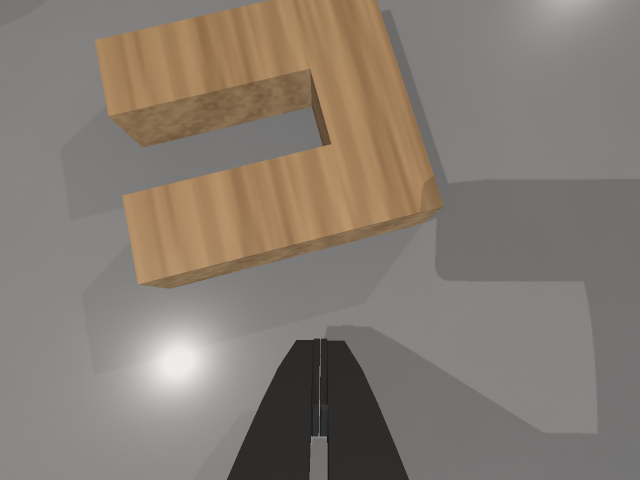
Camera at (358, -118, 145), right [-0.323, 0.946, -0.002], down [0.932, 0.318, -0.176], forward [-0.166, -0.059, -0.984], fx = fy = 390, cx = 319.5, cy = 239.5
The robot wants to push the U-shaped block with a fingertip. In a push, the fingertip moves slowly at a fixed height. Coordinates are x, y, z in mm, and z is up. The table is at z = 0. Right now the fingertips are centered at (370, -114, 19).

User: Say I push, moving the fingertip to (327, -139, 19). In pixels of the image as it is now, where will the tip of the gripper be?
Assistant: (289, 199)

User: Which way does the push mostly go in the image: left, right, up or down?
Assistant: up

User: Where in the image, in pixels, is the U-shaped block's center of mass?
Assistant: (278, 133)

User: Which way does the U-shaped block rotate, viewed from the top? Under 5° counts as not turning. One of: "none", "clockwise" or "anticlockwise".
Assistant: none

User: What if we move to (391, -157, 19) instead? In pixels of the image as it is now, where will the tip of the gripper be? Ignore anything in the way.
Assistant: (165, 370)

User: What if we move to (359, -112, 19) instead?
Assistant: (335, 316)

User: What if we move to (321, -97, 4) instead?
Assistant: (404, 232)

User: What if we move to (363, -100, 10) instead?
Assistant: (364, 341)

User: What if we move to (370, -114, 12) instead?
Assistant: (320, 349)

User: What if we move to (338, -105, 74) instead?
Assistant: (424, 226)
